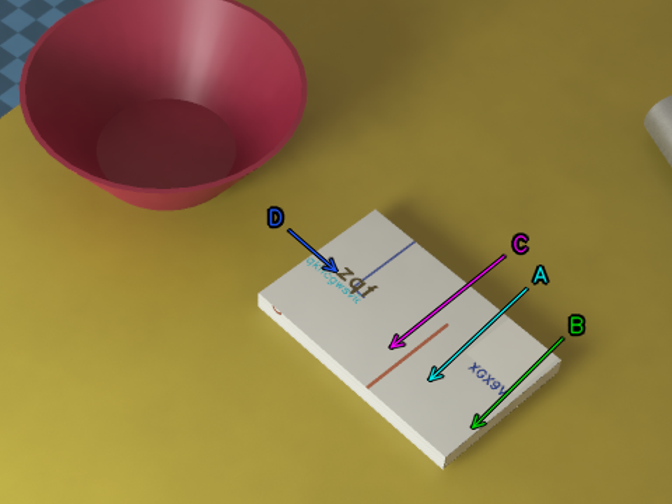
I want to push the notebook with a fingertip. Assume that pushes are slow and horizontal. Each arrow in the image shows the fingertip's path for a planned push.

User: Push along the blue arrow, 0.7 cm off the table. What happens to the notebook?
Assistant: It slides along with almost no turn.
